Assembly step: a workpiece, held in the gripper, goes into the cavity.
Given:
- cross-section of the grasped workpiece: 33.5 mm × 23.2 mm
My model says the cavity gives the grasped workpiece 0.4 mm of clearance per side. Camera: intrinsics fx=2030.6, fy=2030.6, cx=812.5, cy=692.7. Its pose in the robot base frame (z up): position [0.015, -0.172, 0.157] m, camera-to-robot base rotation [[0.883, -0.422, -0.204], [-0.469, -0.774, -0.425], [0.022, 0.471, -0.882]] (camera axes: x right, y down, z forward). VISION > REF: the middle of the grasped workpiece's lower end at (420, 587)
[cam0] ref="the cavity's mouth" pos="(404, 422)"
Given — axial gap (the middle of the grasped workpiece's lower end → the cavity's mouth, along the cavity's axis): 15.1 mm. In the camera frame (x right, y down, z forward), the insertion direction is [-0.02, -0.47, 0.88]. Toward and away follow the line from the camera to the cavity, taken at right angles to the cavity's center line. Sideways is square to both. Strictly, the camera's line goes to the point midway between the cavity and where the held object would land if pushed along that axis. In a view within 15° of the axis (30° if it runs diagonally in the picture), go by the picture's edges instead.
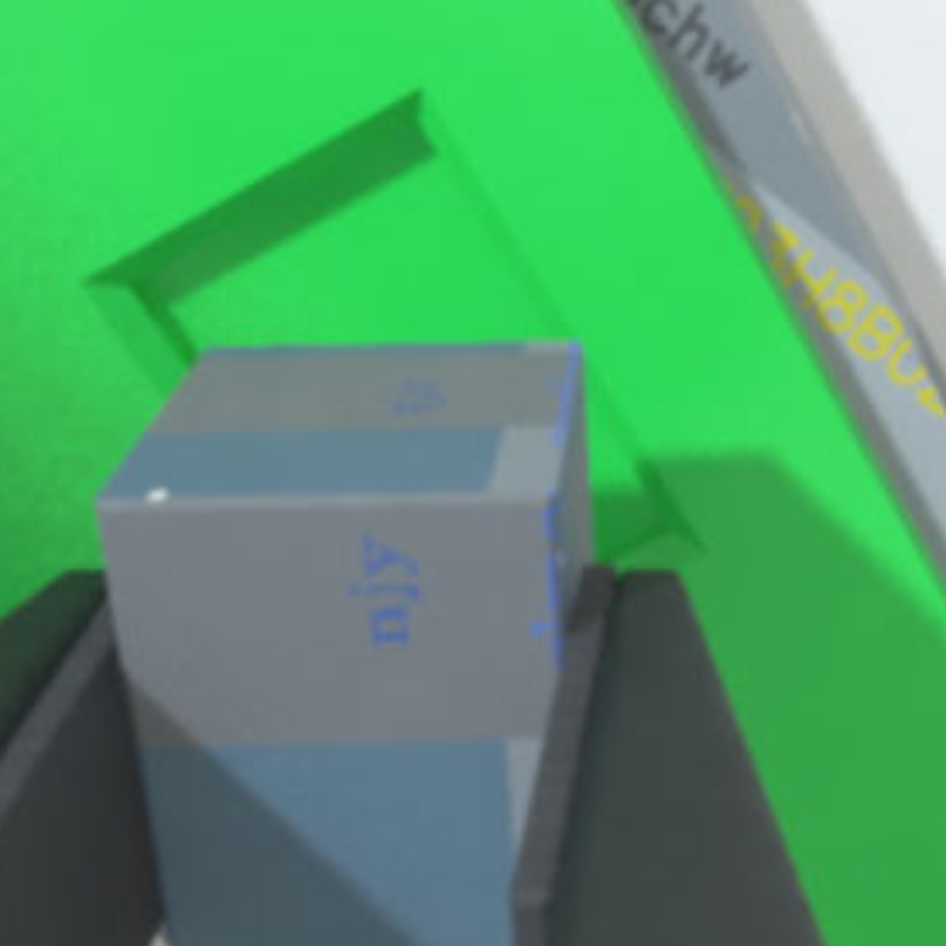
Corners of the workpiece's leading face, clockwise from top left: (217, 351), (576, 345), (601, 798), (279, 806)
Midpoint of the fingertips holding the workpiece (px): (390, 697)
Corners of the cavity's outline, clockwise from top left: (120, 294), (413, 127), (670, 543), (396, 680)
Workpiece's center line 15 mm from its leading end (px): (389, 687)
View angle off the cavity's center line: 22.7°
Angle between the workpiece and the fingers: 4.3°
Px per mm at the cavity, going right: 14.4
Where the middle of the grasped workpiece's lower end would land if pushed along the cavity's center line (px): (451, 499)
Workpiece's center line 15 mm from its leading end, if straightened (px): (383, 694)
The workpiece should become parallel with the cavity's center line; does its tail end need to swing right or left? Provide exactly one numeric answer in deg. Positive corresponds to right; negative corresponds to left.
-0.7
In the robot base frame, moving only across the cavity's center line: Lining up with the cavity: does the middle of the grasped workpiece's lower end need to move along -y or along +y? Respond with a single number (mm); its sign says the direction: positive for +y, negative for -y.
+6.6
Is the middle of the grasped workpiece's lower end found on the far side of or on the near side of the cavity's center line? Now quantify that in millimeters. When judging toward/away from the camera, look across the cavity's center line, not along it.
Far side, 4.2 mm
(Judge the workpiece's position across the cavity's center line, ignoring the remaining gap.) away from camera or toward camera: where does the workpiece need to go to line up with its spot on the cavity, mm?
toward camera, 4.2 mm
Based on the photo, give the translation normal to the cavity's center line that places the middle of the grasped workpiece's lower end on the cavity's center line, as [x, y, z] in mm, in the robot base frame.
[0.3, 6.6, 0.0]
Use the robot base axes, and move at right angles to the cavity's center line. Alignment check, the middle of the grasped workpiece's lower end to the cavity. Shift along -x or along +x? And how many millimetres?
+x, 0.3 mm
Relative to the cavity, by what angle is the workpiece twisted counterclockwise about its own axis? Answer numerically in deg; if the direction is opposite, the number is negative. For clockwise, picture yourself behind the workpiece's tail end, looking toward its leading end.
-27.9
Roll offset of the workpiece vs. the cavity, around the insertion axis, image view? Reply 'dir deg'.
cw 27.9
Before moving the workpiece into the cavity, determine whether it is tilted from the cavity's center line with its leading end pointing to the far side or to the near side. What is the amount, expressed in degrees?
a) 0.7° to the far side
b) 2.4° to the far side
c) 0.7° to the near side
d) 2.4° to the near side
b
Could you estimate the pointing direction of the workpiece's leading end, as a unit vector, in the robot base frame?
[-0.04, -0.01, -1.00]
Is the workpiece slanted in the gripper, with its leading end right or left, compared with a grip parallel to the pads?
Left
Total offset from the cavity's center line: 6.6 mm
